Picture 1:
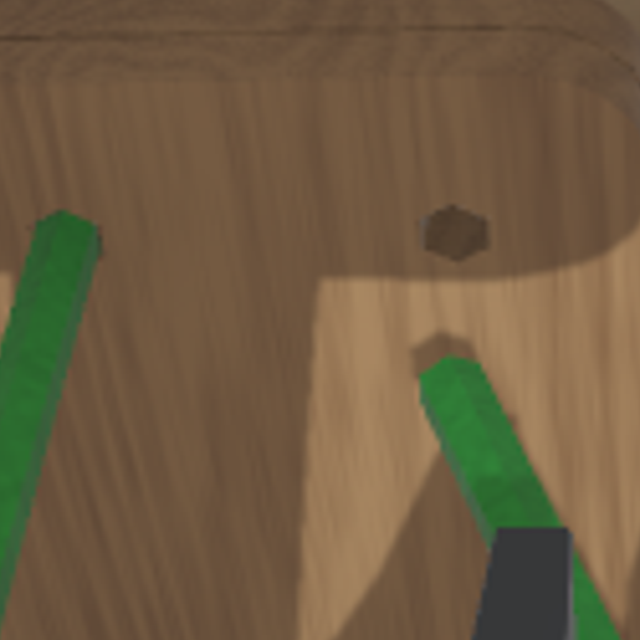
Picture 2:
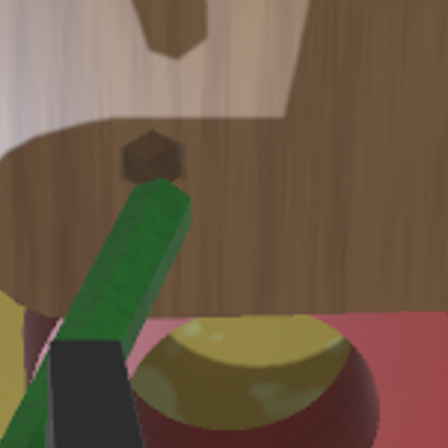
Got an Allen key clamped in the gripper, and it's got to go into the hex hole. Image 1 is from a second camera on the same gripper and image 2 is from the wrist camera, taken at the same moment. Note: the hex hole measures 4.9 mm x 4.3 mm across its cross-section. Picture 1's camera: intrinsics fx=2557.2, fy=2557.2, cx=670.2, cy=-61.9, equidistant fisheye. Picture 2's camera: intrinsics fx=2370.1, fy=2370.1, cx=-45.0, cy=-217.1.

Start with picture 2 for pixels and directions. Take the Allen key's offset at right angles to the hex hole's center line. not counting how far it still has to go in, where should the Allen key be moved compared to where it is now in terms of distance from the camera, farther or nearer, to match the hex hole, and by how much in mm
farther, 2.9 mm
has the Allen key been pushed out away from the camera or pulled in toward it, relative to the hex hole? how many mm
pulled in toward the camera, 2.9 mm
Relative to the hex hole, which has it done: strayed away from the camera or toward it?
toward
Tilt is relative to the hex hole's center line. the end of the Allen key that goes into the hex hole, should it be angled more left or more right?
left
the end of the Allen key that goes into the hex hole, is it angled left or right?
right
